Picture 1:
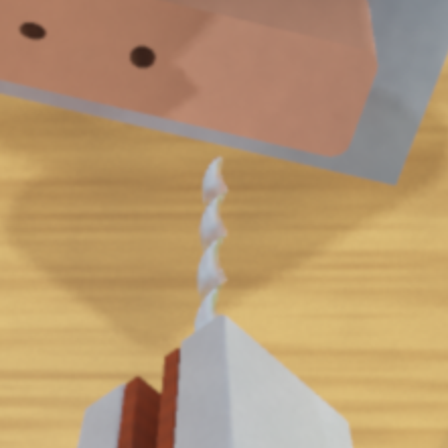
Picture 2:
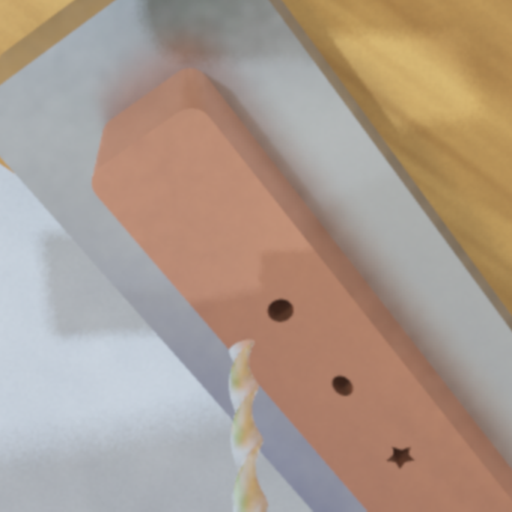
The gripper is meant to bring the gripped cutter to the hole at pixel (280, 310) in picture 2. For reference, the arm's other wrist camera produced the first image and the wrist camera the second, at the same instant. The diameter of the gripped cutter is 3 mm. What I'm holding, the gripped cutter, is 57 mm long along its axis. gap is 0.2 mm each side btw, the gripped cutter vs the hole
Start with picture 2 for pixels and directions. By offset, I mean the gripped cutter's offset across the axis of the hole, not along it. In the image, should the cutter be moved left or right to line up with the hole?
Right
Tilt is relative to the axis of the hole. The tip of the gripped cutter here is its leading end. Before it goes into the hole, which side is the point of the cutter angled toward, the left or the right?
It's angled toward the right.
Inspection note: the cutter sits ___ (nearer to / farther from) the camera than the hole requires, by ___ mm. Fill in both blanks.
Nearer to, 9.6 mm
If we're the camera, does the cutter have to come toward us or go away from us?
away from us
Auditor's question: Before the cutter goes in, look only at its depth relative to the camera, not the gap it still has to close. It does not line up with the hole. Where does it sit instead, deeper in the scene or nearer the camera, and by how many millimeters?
Nearer the camera, 9.6 mm
